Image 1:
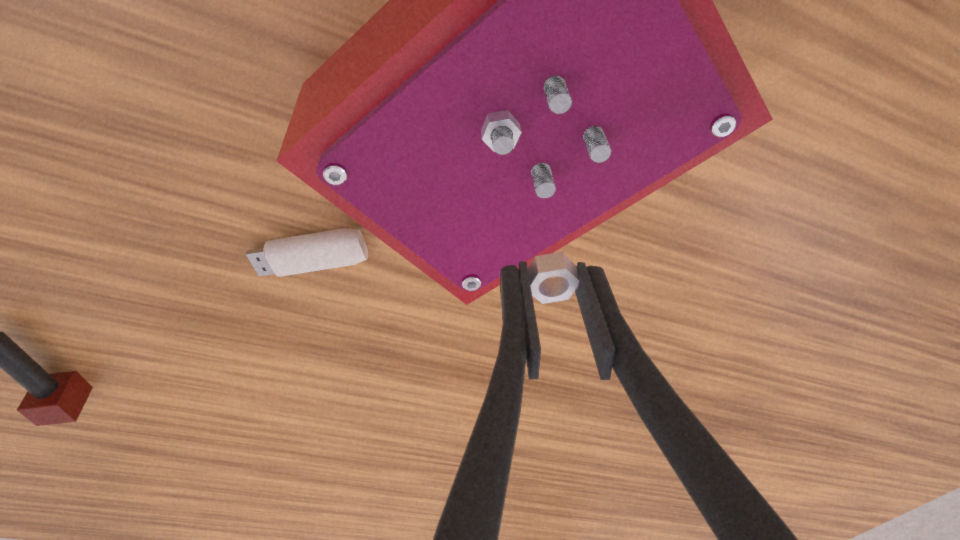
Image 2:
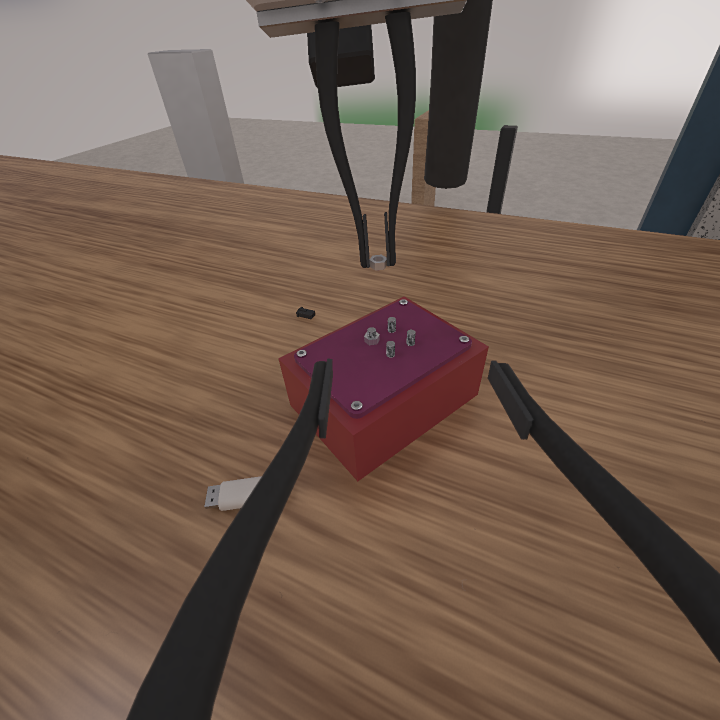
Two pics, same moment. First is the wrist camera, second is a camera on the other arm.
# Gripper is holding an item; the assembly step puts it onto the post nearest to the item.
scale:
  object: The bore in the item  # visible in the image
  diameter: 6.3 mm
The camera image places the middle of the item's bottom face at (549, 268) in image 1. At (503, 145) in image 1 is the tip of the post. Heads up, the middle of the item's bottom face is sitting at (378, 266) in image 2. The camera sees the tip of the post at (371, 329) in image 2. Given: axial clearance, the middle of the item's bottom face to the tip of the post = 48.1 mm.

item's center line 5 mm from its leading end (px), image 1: (553, 286)
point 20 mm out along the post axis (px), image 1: (510, 190)
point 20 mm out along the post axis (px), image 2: (370, 305)
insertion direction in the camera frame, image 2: [0.04, 0.74, 0.68]
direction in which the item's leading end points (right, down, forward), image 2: [0.02, 0.72, 0.69]
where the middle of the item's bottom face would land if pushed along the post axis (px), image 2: (379, 329)
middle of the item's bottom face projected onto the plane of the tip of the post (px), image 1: (523, 144)
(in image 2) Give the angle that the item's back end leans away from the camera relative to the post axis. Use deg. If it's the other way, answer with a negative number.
-1.5
